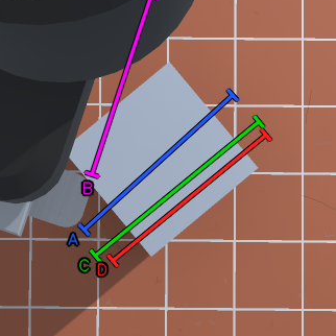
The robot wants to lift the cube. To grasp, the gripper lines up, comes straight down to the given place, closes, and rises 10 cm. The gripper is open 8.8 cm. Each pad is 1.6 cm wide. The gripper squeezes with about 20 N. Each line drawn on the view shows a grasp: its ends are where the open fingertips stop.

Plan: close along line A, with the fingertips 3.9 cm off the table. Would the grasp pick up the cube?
Yes
